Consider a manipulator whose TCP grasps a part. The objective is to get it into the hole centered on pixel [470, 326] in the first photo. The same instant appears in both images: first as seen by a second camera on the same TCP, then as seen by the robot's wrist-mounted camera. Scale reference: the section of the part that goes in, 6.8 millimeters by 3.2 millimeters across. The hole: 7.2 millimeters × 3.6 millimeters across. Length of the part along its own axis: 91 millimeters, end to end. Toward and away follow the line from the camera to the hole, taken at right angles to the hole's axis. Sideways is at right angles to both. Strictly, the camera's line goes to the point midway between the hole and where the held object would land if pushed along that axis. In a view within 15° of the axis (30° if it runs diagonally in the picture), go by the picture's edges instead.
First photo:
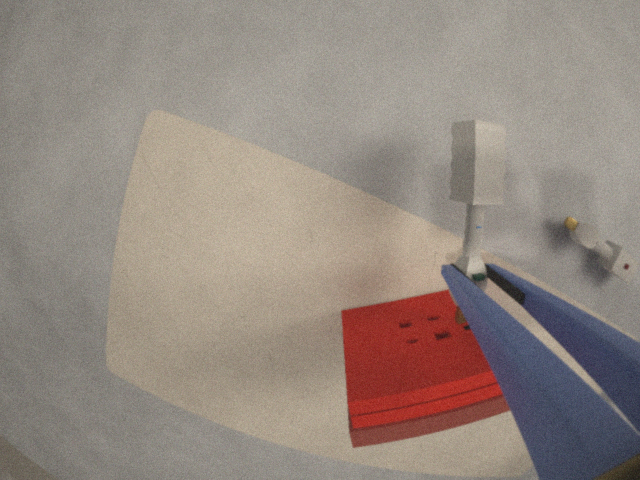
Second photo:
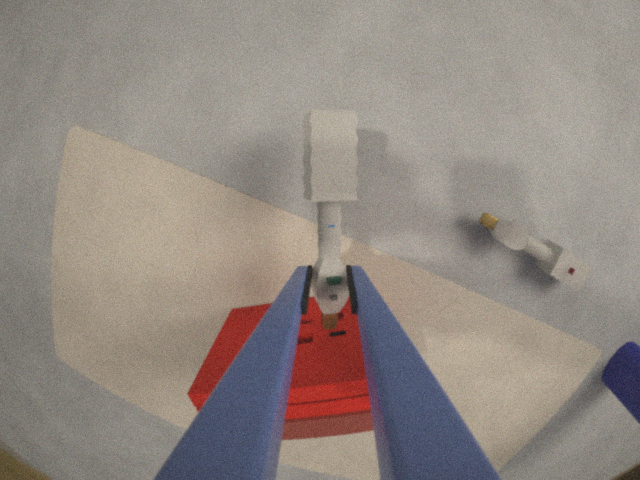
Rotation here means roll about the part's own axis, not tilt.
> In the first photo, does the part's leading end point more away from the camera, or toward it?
Away
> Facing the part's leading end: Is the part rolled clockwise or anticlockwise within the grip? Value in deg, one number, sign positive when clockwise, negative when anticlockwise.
14
